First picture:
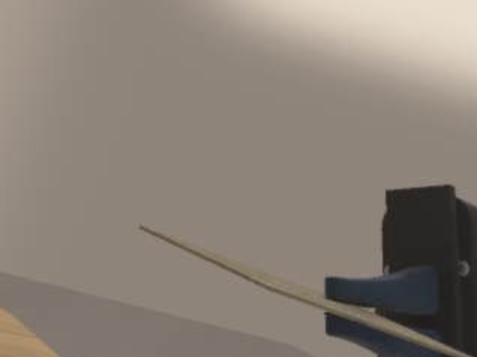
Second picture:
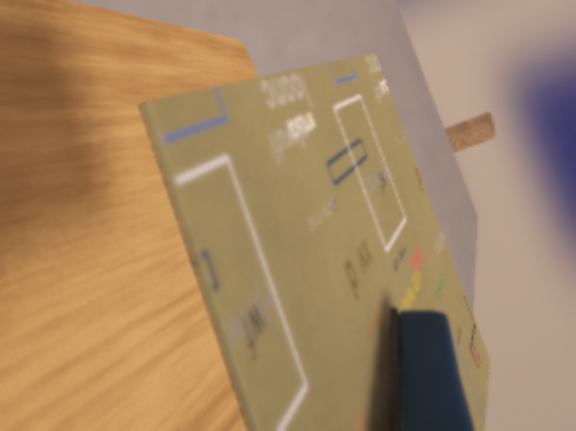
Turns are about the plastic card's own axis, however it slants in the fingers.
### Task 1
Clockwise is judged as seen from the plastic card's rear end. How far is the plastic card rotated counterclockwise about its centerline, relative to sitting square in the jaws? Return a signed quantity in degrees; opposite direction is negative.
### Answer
21.1
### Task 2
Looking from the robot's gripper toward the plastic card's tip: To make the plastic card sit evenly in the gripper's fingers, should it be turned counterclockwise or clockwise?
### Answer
clockwise
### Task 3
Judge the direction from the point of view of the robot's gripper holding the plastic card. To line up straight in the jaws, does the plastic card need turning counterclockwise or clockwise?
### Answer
clockwise
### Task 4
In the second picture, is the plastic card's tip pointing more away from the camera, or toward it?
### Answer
away
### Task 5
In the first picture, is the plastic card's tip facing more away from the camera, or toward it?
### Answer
toward
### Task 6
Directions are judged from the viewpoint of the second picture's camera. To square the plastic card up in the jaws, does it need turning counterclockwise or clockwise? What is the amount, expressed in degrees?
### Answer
21.1 deg clockwise
